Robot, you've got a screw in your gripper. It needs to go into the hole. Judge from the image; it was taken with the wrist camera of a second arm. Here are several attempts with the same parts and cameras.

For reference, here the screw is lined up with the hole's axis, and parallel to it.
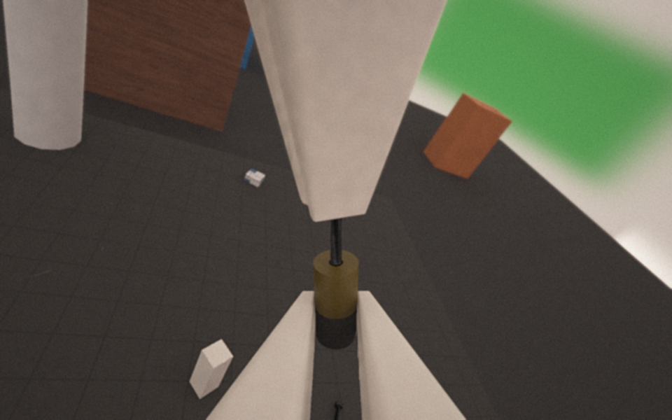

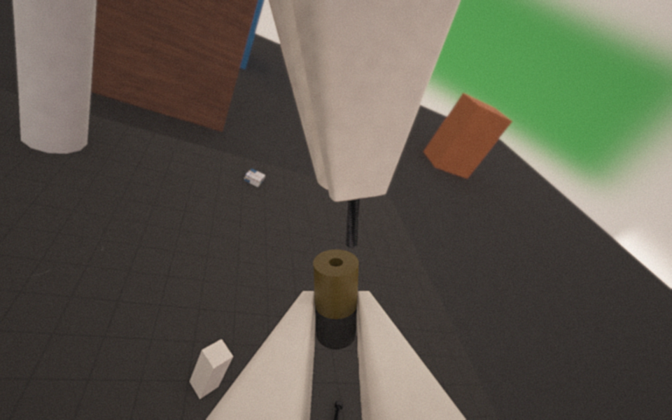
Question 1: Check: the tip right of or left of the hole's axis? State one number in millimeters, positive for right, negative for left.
5.1
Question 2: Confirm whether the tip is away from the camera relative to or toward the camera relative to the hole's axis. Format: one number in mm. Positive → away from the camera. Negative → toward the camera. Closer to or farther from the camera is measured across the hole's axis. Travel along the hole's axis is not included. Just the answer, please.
1.6
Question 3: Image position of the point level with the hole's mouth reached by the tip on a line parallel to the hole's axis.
[351, 259]
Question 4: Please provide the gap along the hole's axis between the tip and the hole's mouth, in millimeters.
6.0
